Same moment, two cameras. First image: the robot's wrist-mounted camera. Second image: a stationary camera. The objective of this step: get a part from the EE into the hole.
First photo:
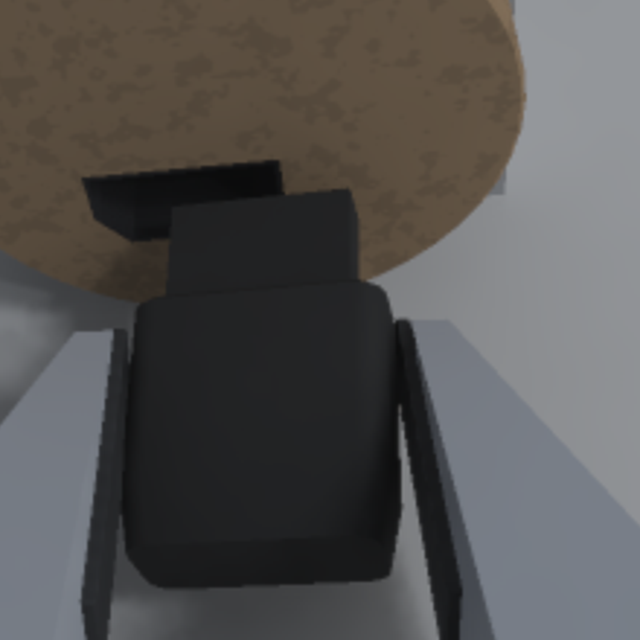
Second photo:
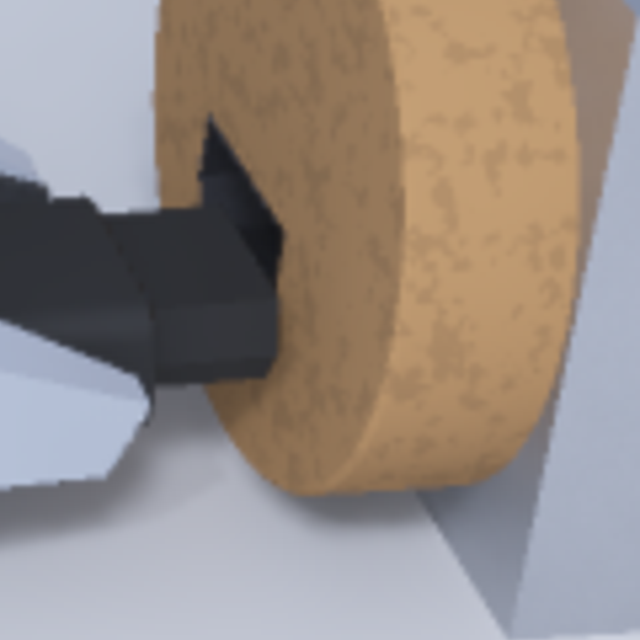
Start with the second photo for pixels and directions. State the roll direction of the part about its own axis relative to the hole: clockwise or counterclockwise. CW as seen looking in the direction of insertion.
counterclockwise
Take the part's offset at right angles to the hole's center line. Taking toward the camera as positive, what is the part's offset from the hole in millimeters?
5.6 mm
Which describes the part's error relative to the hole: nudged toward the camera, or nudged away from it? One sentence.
It's nudged toward the camera.
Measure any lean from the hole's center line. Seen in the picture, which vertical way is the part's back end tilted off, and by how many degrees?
Down, 2°
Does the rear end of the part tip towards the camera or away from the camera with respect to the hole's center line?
away
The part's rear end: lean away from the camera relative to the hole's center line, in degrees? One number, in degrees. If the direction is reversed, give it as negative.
6
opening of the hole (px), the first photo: (187, 203)
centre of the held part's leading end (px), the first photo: (269, 221)
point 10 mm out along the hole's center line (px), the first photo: (187, 279)
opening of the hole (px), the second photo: (237, 222)
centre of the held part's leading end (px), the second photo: (250, 297)
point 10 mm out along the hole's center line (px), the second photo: (131, 228)
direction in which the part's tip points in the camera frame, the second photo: [1.00, -0.09, 0.03]
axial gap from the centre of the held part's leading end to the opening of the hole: 1.4 mm
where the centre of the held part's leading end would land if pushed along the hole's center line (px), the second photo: (265, 296)
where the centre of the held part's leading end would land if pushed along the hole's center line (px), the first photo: (269, 210)
